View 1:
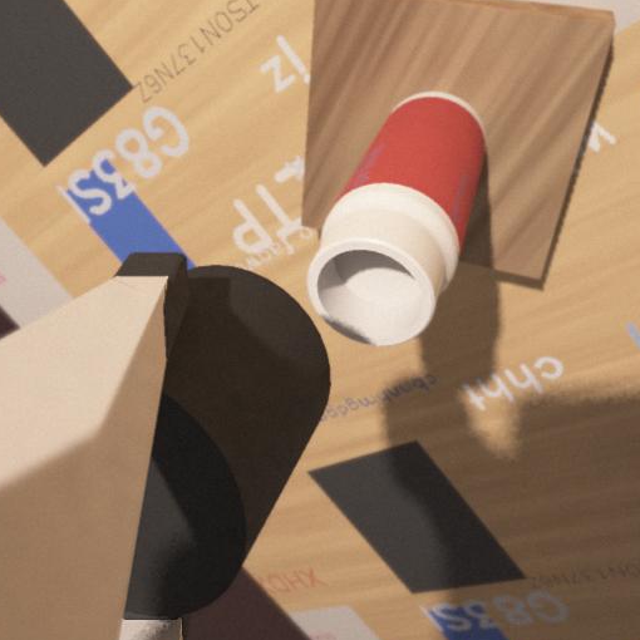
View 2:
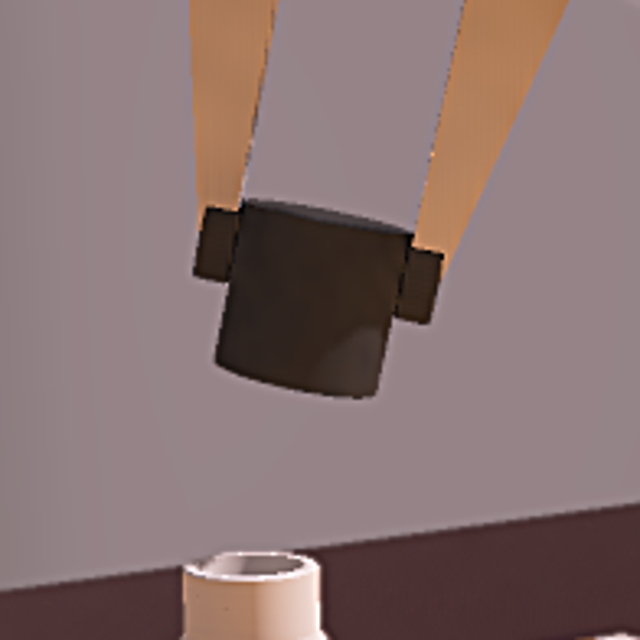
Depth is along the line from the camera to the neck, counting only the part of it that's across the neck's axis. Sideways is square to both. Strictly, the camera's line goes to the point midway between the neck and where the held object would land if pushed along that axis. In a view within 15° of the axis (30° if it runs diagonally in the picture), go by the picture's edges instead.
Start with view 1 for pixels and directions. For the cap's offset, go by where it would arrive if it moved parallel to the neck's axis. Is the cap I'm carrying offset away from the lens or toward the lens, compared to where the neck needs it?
It's offset toward the lens.
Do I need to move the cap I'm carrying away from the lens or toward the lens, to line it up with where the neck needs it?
I need to move it away from the lens.
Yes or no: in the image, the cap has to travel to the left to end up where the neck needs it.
No
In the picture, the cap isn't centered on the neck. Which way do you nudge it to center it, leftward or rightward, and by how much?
Rightward, 14.9 mm
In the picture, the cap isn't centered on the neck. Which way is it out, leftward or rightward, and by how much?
Leftward, 14.9 mm
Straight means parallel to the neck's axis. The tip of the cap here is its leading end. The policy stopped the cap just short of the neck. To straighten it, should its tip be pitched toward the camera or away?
Its tip should be pitched toward the camera.
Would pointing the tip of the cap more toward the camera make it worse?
No
